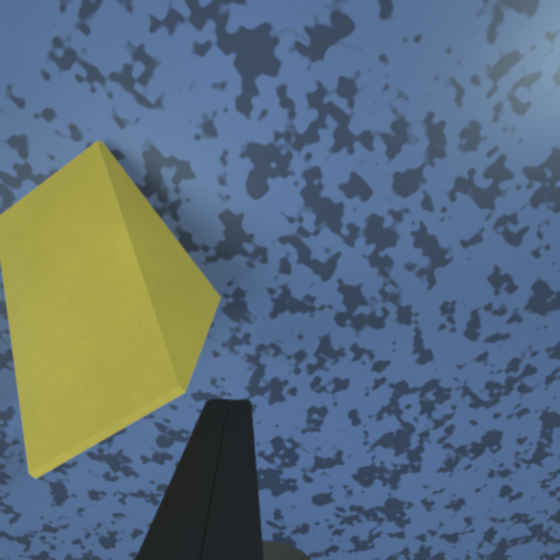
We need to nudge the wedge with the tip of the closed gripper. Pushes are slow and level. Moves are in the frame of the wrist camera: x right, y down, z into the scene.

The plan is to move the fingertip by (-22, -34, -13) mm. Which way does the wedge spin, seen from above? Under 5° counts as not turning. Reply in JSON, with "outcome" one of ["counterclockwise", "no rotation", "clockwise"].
{"outcome": "counterclockwise"}

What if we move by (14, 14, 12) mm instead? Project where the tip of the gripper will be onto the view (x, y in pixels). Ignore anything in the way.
(277, 430)

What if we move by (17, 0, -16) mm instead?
(286, 428)

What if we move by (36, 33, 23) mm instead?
(336, 467)

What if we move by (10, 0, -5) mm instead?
(263, 410)
